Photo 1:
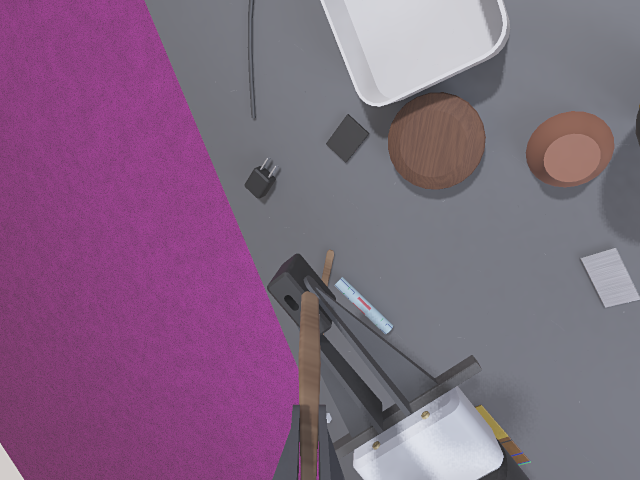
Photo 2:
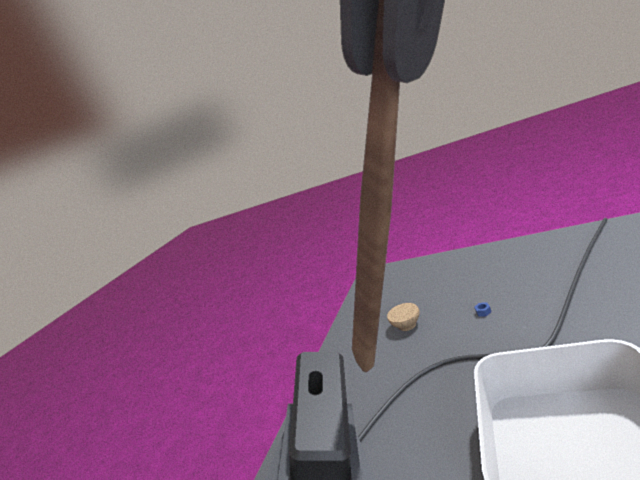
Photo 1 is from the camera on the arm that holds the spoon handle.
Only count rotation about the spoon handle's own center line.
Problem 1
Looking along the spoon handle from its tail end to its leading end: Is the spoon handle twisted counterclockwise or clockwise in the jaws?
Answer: Clockwise
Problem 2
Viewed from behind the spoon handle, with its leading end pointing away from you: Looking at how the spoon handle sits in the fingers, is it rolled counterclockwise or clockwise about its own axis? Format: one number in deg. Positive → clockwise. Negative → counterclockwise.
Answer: 22
